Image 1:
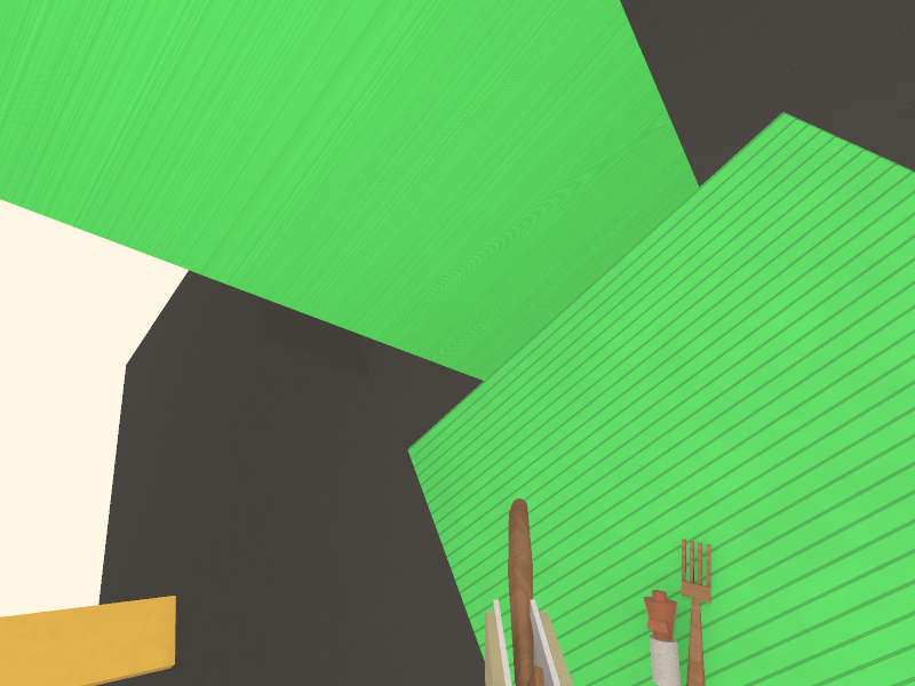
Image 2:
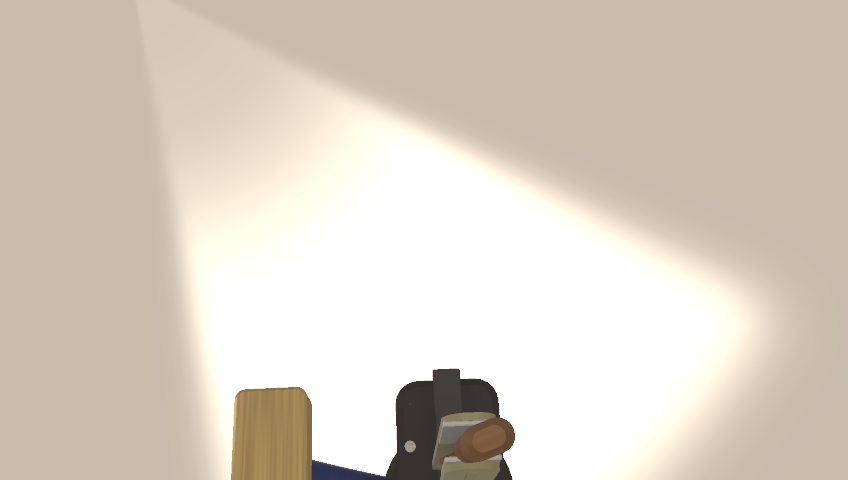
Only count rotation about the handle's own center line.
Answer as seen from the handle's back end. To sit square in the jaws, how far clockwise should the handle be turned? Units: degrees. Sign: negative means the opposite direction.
-19

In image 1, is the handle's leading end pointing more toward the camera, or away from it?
away

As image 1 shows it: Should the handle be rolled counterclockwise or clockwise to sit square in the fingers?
counterclockwise

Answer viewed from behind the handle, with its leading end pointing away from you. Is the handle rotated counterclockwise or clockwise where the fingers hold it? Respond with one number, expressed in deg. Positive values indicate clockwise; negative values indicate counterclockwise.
19
